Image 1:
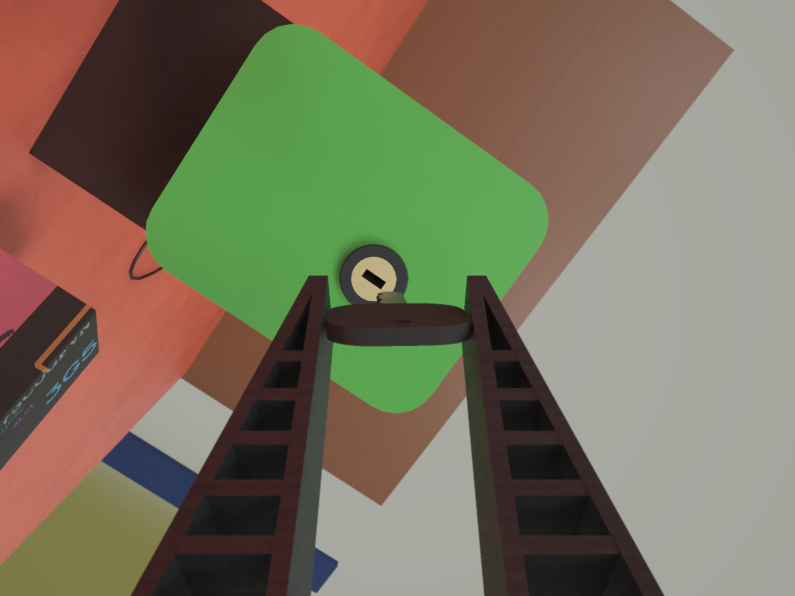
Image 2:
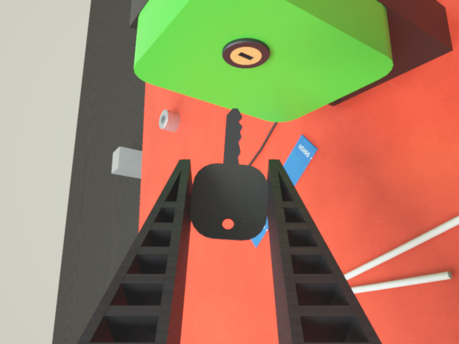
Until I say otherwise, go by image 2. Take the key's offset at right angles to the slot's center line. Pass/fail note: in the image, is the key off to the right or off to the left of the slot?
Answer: Off to the left

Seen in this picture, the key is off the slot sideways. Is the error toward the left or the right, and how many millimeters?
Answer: Toward the left, 4.0 mm

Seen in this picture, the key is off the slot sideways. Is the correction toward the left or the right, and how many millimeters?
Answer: Toward the right, 4.0 mm

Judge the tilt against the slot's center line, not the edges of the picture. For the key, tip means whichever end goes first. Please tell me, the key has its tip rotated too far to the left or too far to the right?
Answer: Too far to the right.

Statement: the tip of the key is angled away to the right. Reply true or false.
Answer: true

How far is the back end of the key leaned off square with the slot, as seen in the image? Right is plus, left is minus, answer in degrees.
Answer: -3.0°

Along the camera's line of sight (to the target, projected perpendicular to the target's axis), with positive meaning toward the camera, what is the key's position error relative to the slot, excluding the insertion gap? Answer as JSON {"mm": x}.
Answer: {"mm": 0.7}

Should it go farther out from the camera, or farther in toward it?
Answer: Farther out from the camera, 0.7 mm.

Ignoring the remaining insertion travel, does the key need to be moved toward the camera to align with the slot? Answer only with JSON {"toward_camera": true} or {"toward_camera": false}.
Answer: {"toward_camera": false}

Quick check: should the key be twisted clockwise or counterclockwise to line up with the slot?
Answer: clockwise

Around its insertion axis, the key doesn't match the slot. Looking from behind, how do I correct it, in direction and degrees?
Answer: Clockwise by 34.7°
